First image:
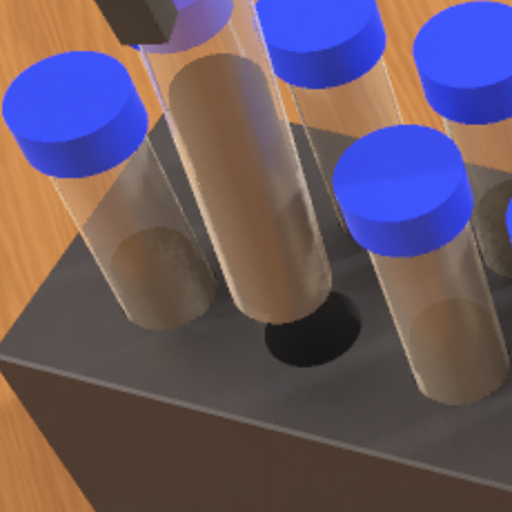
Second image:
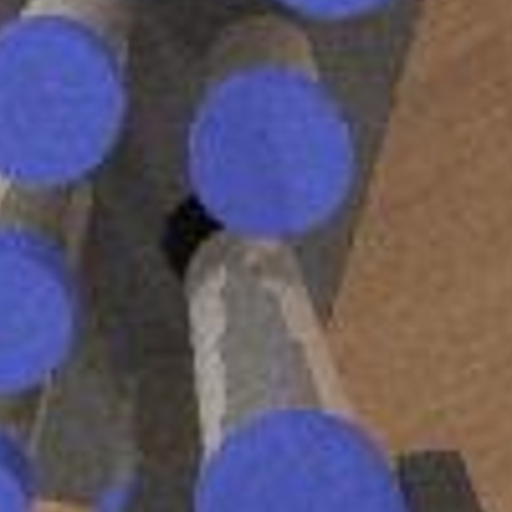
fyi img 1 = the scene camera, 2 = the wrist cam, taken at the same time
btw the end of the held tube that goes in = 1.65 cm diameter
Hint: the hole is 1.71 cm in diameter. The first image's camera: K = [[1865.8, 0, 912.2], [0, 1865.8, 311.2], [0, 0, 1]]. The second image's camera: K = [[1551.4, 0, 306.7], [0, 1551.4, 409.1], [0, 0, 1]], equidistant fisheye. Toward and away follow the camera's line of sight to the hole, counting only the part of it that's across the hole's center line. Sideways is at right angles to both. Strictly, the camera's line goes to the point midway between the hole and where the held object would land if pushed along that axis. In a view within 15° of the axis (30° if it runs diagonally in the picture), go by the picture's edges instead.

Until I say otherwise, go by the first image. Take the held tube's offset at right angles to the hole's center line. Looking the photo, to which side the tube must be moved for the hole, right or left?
Right
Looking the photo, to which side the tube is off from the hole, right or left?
Left
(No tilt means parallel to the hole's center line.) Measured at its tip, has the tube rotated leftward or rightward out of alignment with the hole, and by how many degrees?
Leftward, 3°
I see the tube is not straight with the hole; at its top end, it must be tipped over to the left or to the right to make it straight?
It must be tipped to the left.
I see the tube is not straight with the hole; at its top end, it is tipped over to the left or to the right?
It is tipped to the right.
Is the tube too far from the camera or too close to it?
Too close to the camera, by 3.5 mm.
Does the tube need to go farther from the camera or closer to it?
Farther from the camera, by 3.5 mm.
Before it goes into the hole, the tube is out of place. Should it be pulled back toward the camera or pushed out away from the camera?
Pushed out
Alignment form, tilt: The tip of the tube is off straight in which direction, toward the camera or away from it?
The tip is off straight by 5° away from the camera.
